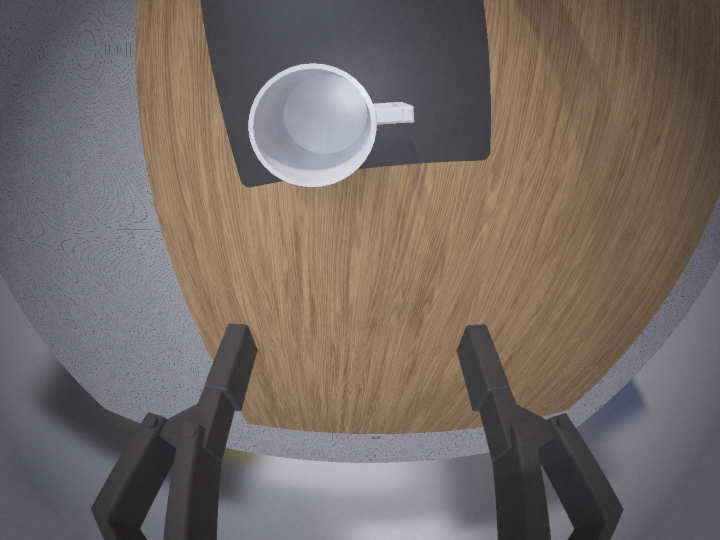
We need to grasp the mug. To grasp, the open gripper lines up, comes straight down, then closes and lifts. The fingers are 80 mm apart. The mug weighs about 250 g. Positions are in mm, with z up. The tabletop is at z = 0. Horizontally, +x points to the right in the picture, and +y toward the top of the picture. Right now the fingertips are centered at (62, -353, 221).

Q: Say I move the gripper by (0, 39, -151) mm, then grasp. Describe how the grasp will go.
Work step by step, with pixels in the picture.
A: Open fingertips: (305, 145) and (409, 146)
Their height above the table: 70 mm
Way in: clear.
The fingers overlap it by 23 mm from their tips.
Width at the pads: 11 mm
Once gripped, the pads press on it head-on.
Weight: about 250 g
Center of mass: (327, 117), 37 mm horizontally from the middle of where it's gripped
The pads can hold that.
Answer: It's held firmly, and lifts cleanly.
